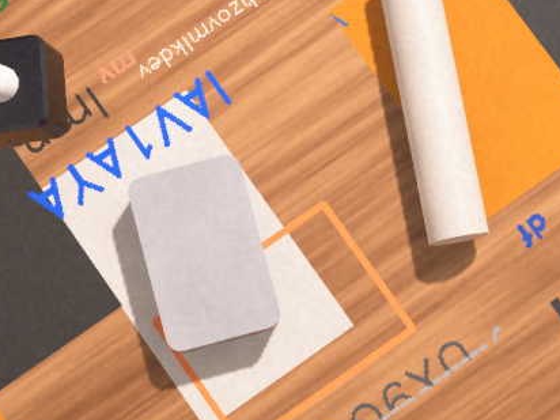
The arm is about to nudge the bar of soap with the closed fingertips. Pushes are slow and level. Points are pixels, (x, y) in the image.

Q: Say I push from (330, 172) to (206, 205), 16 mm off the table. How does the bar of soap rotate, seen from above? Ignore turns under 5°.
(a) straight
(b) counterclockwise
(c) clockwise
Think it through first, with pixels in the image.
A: In the image, it goes mostly left.
The center of mass is at (204, 255).
The push's line passes above the center of mass.
Pushing left, above the center of mass, turns it counterclockwise.
Answer: b
